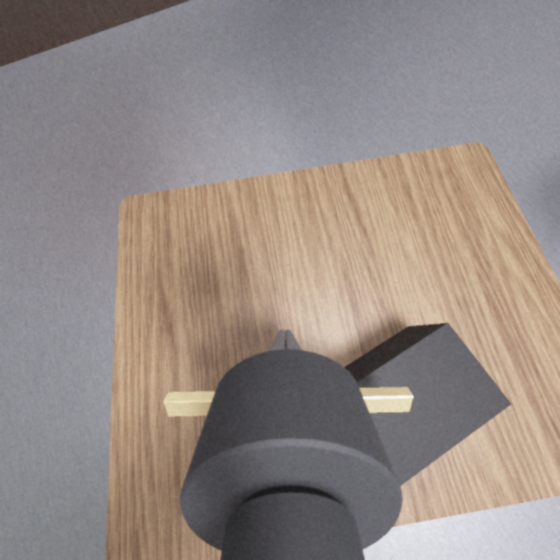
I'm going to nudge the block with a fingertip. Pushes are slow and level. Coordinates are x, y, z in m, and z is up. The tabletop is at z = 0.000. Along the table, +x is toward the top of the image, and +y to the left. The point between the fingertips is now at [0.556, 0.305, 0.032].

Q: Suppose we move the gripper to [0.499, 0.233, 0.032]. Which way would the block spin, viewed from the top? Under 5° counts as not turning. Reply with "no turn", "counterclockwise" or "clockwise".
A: counterclockwise

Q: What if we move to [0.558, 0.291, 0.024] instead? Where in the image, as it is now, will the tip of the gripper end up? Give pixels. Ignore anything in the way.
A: [303, 336]

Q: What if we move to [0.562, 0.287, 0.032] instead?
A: [309, 329]
